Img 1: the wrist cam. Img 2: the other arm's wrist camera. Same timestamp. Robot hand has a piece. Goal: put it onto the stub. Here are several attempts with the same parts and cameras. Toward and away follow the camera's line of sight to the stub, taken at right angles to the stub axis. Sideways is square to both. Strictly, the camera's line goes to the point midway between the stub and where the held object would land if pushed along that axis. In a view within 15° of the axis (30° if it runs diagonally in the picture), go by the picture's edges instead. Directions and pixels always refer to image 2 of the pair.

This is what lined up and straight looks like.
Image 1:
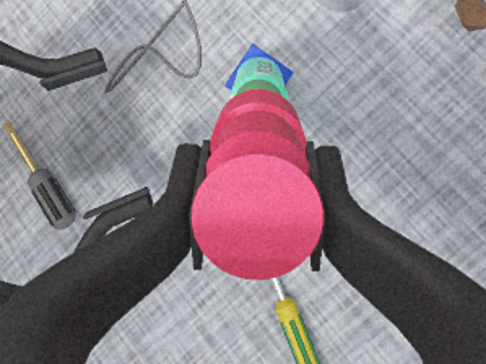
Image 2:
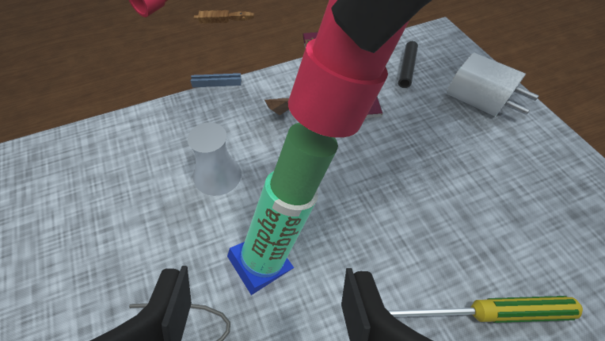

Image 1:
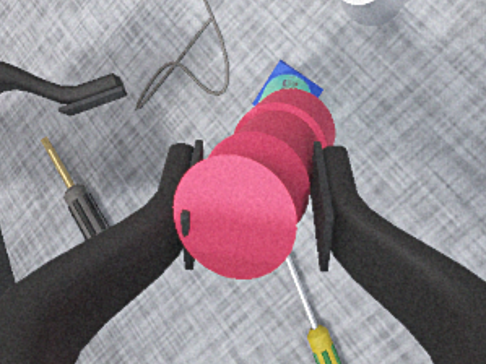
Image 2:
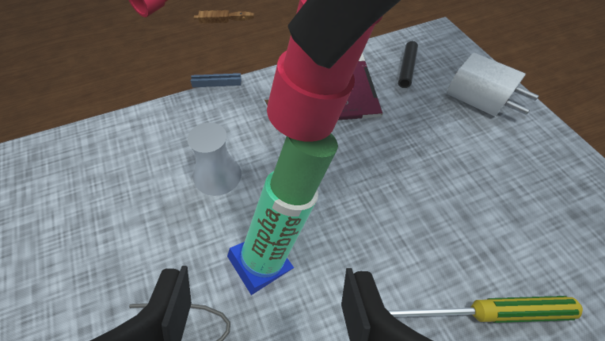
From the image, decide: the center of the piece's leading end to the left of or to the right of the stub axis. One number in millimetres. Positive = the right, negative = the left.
-8.6

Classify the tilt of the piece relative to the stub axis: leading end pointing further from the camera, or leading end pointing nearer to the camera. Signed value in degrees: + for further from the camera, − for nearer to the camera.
9

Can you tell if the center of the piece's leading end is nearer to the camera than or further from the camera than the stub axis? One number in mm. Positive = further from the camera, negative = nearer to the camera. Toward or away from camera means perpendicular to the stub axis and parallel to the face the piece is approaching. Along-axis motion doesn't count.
7.5

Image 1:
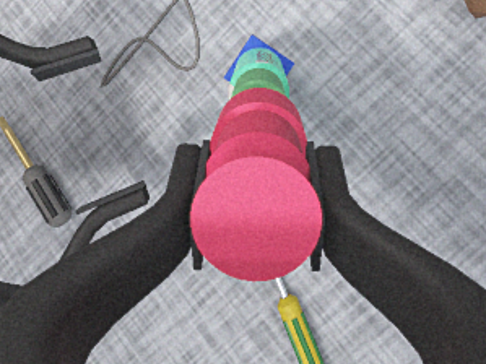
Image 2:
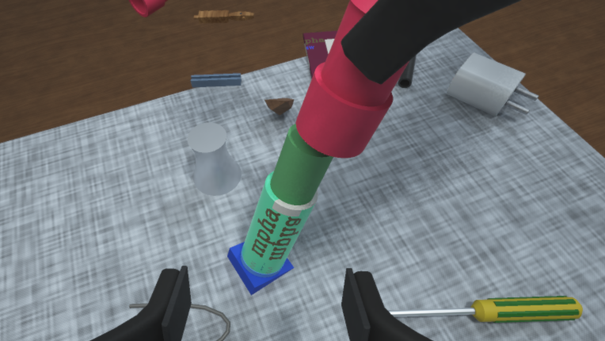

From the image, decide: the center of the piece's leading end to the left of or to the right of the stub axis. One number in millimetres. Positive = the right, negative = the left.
5.6

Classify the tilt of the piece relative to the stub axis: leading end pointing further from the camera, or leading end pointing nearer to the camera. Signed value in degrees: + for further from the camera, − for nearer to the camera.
1

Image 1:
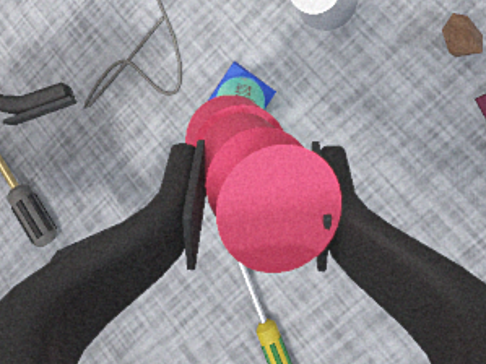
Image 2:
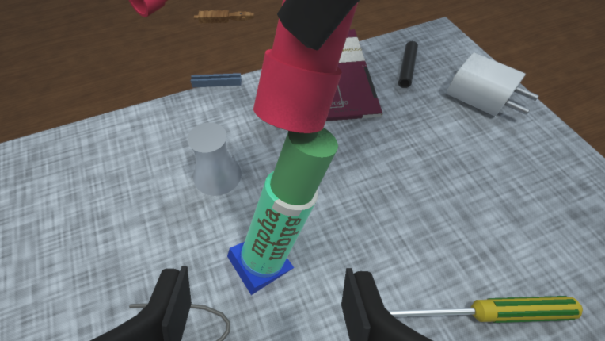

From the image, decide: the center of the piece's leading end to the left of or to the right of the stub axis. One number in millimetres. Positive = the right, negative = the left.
-13.1

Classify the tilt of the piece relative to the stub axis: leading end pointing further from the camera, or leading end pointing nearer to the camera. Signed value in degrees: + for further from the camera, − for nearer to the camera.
-14

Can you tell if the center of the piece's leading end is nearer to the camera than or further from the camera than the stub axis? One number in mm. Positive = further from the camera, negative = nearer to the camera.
1.5

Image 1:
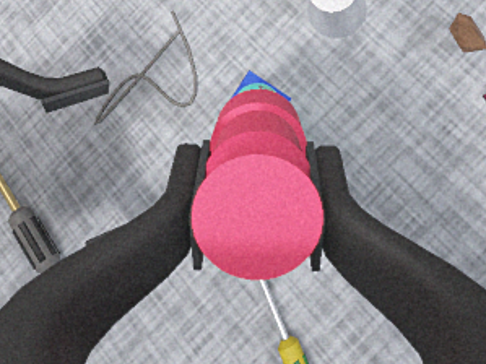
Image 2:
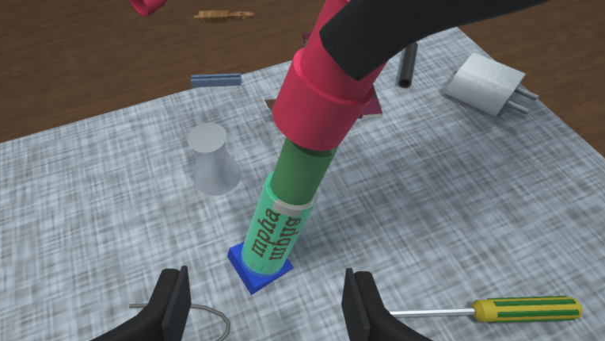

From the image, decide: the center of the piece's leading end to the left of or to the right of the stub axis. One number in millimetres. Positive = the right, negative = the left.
-4.5

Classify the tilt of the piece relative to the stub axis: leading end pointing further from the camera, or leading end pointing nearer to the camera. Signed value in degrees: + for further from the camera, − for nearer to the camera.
4

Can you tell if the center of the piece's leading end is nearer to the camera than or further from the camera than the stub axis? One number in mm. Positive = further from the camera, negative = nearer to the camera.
-5.3
